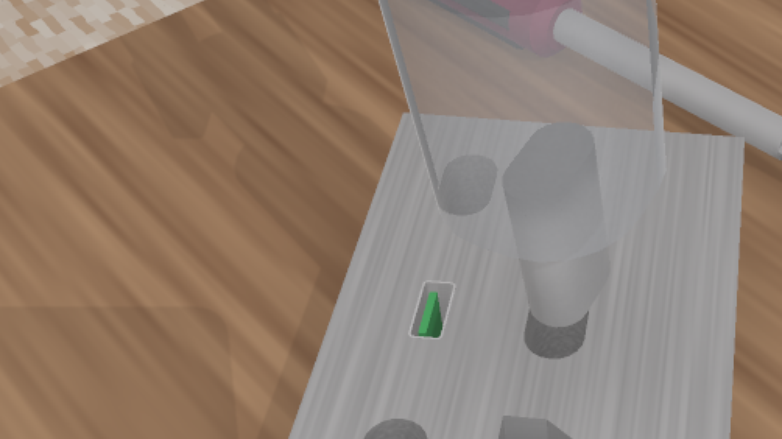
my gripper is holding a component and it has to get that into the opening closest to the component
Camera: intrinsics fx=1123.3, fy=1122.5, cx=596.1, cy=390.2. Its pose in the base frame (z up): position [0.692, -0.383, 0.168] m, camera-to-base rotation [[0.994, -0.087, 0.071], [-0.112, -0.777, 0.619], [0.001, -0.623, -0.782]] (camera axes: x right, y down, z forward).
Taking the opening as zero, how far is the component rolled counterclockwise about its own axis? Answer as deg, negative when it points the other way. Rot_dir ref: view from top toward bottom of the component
-20
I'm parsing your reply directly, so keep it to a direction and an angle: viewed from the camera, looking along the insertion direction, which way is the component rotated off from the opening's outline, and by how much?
clockwise 20°
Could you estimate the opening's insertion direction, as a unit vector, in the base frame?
[0.00, 0.00, -1.00]
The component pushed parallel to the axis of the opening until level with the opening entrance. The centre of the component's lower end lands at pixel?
(572, 344)
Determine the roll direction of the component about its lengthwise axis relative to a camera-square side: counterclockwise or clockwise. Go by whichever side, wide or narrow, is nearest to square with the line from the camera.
Clockwise
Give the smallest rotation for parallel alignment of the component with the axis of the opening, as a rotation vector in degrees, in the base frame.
[-1, 6, 0]
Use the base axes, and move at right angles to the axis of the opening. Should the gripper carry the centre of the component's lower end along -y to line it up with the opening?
No
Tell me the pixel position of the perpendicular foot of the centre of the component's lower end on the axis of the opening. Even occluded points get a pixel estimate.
(555, 265)
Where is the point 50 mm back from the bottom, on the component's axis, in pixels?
(524, 17)
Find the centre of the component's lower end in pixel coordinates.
(570, 290)
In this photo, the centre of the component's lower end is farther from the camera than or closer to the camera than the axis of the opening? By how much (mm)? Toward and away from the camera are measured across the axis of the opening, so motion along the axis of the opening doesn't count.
Closer, 6 mm
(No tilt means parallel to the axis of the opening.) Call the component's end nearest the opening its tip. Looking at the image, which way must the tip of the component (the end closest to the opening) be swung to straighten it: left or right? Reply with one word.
left
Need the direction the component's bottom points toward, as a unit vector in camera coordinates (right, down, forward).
[0.10, 0.60, 0.80]
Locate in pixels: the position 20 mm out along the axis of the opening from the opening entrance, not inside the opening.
(553, 233)
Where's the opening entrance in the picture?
(557, 320)
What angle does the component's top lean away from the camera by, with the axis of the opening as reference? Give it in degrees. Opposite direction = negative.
-1
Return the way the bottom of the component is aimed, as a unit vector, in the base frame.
[0.10, 0.02, -0.99]
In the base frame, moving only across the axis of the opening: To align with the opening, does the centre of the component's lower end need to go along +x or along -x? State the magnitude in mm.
-x, 2 mm
